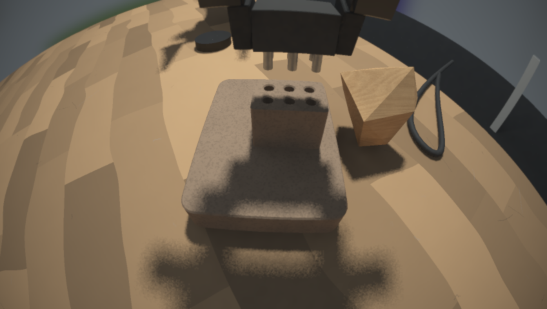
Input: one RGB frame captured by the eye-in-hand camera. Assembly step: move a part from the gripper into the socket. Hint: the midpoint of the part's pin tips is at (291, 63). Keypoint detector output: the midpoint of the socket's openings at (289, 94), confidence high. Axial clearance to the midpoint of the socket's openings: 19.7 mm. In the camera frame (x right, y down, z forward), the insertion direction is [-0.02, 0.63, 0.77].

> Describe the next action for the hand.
It's lined up and straight, so guide it straight in.
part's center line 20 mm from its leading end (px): (294, 27)
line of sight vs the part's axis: 62°
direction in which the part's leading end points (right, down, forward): [-0.01, 0.63, 0.77]
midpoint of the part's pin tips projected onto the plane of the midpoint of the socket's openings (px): (289, 93)
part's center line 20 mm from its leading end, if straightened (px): (294, 27)
